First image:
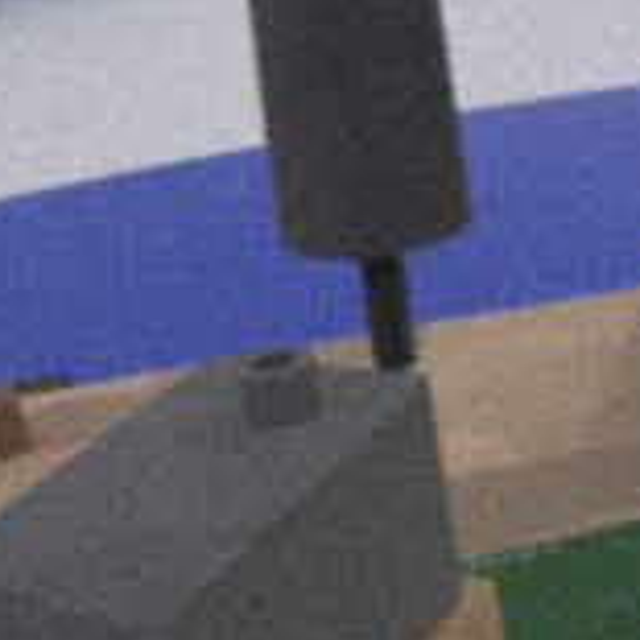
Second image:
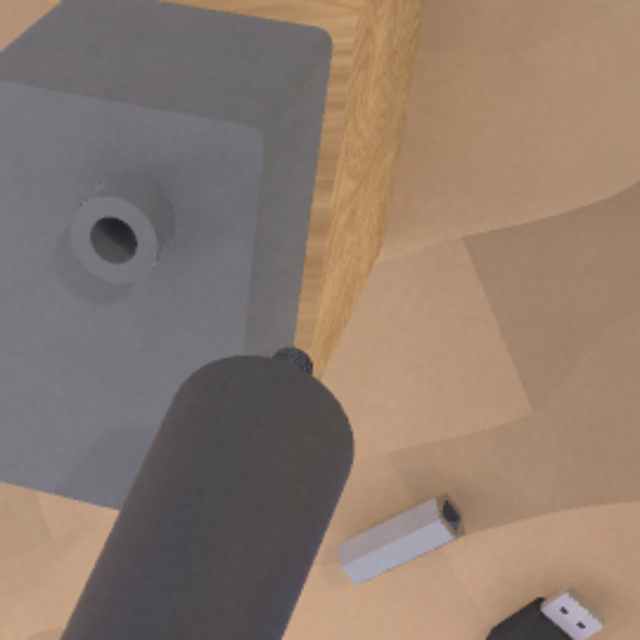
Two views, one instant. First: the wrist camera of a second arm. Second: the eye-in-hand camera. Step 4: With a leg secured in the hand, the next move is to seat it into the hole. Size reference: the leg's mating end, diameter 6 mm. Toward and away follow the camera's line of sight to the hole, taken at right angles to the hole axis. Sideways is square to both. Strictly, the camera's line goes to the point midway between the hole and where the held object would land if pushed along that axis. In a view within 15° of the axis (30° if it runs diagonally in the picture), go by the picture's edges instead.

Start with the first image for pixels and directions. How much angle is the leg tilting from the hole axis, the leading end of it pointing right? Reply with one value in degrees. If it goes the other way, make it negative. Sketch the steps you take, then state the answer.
Leading end at (396, 363)
30 mm back along its center line: (362, 134)
If it were straight, that would be at (356, 134)
The difference has a component of 6.0 px right
At about 8.47 px/mm, that's 6.0 / 8.47 = 0.7 mm
Its tail end leans asin(0.7 / 30) = 1° that way, so its leading end points left
=> -1
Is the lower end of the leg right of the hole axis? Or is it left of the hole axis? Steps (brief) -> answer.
Leading end at (396, 363), hole at (272, 361)
Gap along the axis ≈ 6.4 mm
Pushed straight in, it lands at (404, 408)
Its miss has a component of 119.6 px right
Scale that way ≈ 7.24 px/mm
Offset = 119.6 / 7.24 = 16.5 mm
=> Right
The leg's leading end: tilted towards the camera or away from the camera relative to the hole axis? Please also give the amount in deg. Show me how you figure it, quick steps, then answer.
Leading end at (396, 363)
30 mm back along its center line: (362, 134)
If it were straight, that would be at (356, 134)
The difference has a component of 0.8 px towards the camera
At about 1.9 px/mm, that's 0.8 / 1.9 = 0.4 mm
Its tail end leans asin(0.4 / 30) = 1° that way, so its leading end points away from the camera
=> 1° away
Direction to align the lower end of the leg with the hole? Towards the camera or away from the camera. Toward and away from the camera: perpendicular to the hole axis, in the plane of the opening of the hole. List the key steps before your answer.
The first image: leading end at (396, 363), hole at (272, 361)
The second image: leading end at (292, 365), hole at (113, 240)
Let g be the gap along the axis, d the offset away from the first image's camera, and s the offset to the right in the first image
s ≈ 16.5 mm
In the first image it looks -3.6 mm out along the axis: 0.92 g + 0.38 d - 0.02 s = -3.6
In the second image it looks 28.4 mm across the axis (right is positive): -0.94 d + 0.34 s = 28.4
Solving: g = 6.5 mm, d = -24.2 mm
=> Away
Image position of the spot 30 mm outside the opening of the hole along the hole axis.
(230, 166)
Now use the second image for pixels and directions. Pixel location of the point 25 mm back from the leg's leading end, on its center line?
(246, 469)
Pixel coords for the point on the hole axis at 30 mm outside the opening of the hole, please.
(29, 347)
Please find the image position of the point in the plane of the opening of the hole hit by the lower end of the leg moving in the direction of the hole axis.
(303, 342)
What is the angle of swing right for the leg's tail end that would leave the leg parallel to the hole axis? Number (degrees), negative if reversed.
-1
